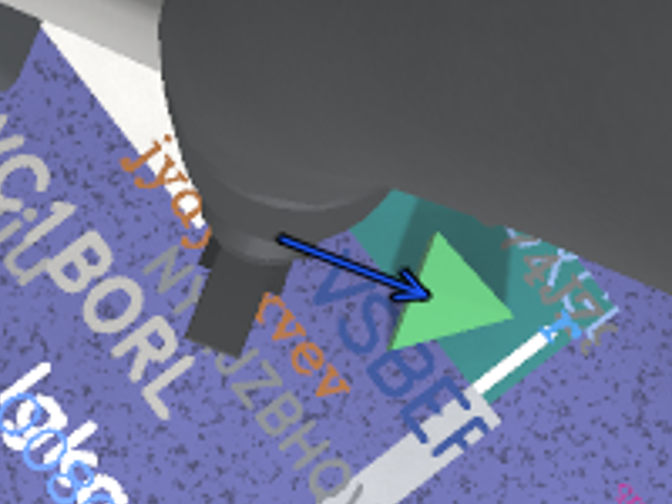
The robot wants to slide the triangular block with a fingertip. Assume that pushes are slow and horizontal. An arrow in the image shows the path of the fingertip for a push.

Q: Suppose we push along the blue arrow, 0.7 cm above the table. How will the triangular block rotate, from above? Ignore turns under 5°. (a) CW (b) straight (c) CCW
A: b
